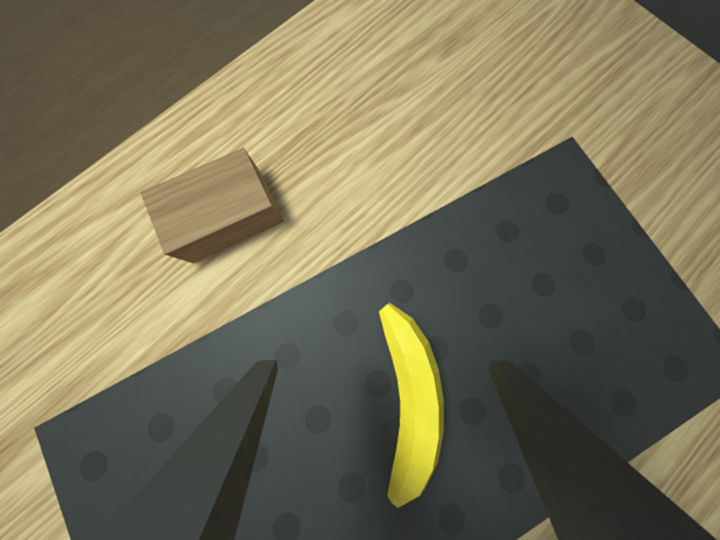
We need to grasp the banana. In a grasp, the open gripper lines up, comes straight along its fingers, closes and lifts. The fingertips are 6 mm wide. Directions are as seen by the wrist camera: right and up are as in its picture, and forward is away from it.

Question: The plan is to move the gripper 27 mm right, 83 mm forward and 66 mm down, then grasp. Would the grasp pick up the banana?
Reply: Yes

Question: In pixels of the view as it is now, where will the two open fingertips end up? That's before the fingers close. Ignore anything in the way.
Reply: (353, 416) and (469, 417)

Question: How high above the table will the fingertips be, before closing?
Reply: 9 mm

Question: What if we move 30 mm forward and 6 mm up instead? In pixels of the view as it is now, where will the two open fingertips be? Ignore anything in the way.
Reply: (296, 330) and (459, 331)

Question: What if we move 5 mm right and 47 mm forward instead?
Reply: (313, 334) and (458, 334)

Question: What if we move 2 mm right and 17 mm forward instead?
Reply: (293, 350) and (474, 350)

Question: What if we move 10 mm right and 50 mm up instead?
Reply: (303, 232) and (515, 233)

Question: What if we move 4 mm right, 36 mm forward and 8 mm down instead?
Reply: (307, 354) and (463, 354)

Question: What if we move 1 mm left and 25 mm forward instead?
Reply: (292, 345) and (462, 345)

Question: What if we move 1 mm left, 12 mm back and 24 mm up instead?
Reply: (262, 303) and (503, 304)
